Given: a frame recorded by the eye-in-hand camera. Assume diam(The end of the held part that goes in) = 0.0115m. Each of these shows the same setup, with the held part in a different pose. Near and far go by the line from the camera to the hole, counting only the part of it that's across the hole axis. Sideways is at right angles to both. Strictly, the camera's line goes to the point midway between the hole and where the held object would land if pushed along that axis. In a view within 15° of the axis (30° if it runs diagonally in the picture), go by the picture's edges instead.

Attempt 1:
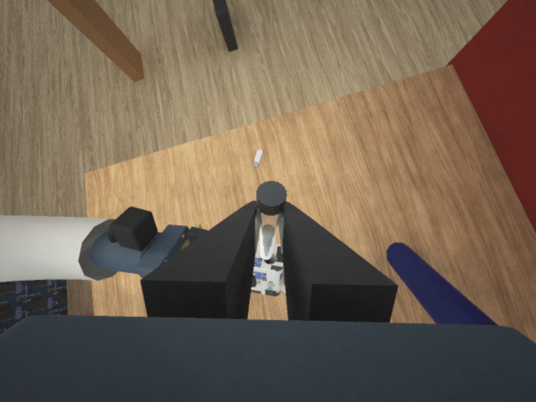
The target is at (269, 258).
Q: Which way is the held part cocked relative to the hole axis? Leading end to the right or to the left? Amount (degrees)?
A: 2 degrees left
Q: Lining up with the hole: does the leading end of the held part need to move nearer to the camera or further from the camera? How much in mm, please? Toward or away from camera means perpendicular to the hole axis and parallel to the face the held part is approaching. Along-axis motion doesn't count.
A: 2.0 mm nearer
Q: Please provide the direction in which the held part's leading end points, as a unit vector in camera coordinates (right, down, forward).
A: [-0.03, 0.52, 0.85]

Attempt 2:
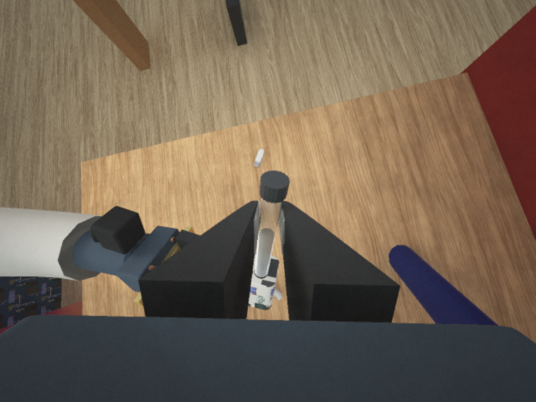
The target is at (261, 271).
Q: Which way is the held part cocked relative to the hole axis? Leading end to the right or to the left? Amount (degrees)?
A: 2 degrees left
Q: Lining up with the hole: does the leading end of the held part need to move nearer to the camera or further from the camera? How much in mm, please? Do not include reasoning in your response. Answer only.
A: 0.0 mm
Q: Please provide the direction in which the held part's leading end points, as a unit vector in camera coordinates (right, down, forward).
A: [-0.09, 0.70, 0.71]

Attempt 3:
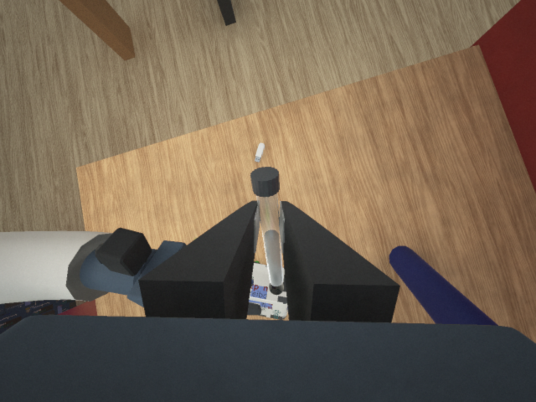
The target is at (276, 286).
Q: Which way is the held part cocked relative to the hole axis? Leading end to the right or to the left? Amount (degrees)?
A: 6 degrees right
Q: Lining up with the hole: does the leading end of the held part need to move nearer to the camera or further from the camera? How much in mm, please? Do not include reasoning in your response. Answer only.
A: 3.1 mm nearer
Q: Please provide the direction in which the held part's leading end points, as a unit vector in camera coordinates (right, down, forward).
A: [0.09, 0.78, 0.62]

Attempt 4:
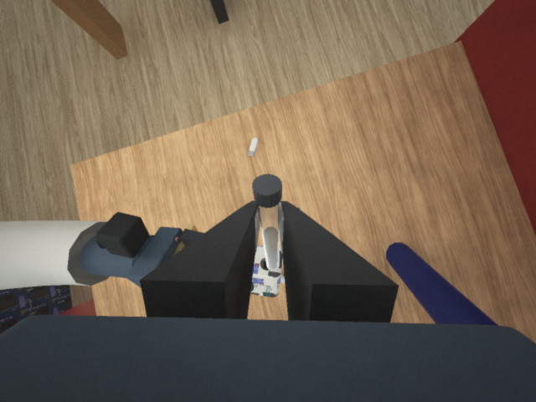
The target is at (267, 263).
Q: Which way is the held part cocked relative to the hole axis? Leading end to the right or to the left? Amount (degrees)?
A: 3 degrees right
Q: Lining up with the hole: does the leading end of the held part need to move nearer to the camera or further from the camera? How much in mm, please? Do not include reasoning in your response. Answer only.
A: 1.7 mm further
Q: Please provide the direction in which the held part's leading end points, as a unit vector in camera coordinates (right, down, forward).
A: [0.05, 0.64, 0.77]

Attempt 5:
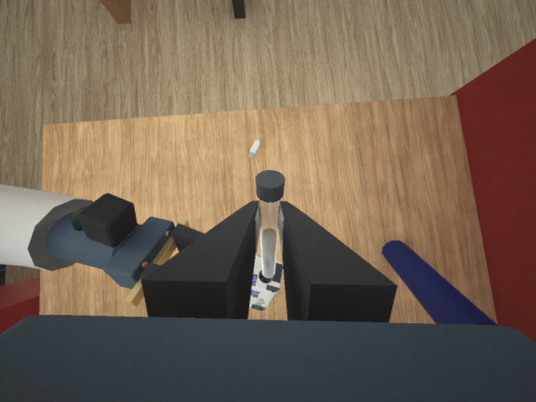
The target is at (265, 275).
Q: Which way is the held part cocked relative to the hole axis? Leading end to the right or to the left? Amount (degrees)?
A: 11 degrees right
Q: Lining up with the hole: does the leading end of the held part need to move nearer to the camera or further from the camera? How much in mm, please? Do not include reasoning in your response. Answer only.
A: 3.5 mm nearer
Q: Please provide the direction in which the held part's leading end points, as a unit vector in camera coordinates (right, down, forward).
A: [-0.01, 0.71, 0.70]

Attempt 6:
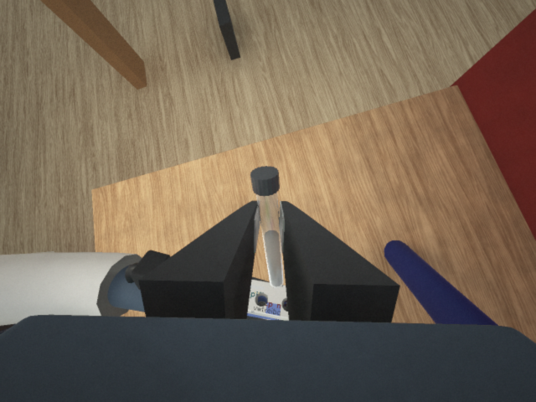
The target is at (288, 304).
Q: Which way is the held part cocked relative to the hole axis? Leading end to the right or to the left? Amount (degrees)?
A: 6 degrees right
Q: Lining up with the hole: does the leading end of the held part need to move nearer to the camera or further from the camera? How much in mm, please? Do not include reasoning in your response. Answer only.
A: 0.3 mm nearer
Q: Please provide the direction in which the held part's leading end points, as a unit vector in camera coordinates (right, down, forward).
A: [0.09, 0.79, 0.60]

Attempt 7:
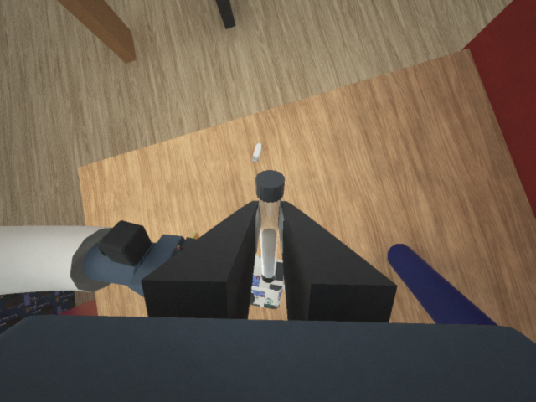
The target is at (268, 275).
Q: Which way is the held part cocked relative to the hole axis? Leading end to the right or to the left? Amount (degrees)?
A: 0 degrees
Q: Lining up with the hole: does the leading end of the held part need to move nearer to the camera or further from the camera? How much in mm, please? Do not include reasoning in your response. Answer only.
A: 0.0 mm
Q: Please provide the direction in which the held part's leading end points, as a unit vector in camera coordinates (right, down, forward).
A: [-0.01, 0.71, 0.70]

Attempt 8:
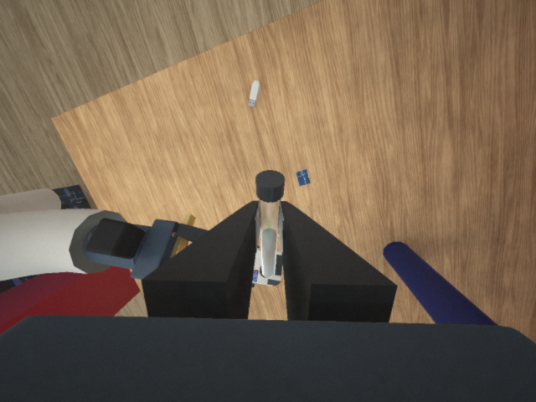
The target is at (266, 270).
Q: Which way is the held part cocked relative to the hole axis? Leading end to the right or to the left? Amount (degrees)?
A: 2 degrees left
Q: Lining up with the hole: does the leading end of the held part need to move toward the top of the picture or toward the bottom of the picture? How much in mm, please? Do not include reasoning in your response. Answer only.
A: 1.7 mm up
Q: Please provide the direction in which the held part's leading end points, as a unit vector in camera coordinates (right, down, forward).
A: [-0.01, 0.71, 0.70]
